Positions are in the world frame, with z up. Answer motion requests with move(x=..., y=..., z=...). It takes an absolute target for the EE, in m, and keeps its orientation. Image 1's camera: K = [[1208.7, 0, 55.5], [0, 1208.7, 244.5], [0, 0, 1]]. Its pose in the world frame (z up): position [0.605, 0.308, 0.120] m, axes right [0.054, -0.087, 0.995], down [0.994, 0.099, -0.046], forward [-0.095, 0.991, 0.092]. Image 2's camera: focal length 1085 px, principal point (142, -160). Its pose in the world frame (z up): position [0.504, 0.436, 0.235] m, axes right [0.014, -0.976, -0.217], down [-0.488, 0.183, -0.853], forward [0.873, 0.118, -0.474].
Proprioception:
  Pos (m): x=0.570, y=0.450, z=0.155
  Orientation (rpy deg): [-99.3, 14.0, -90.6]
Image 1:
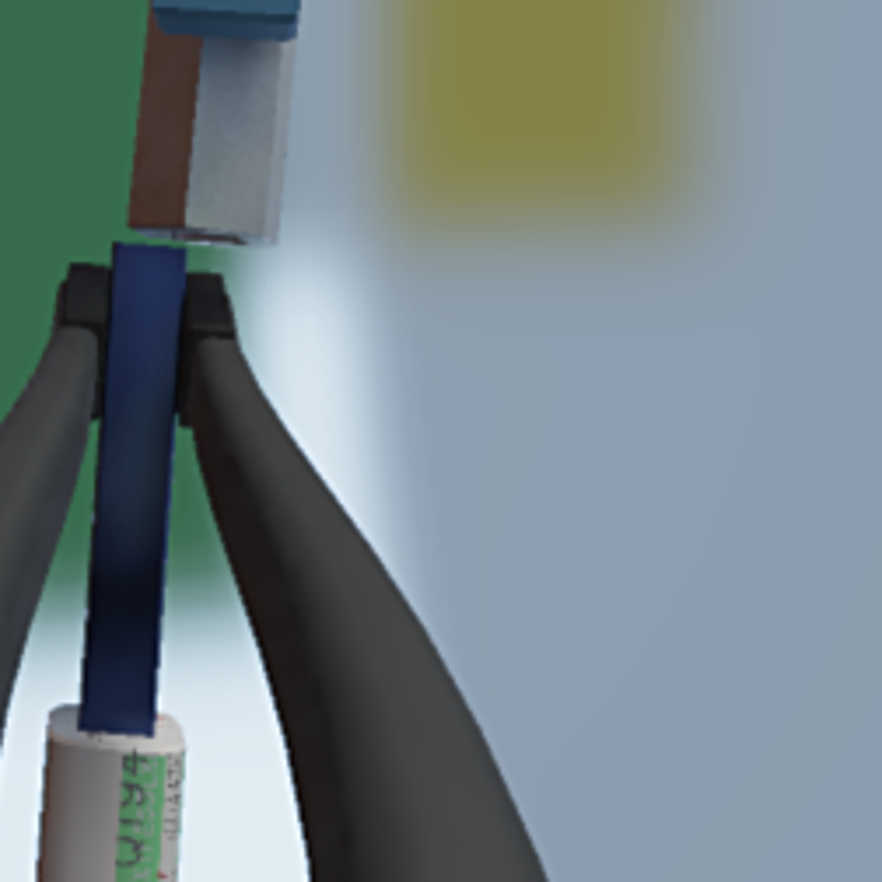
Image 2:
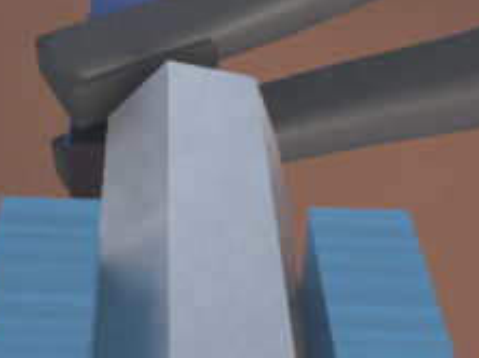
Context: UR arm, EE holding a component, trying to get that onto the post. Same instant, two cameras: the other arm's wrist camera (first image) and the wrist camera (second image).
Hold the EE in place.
move(x=0.570, y=0.450, z=0.155)
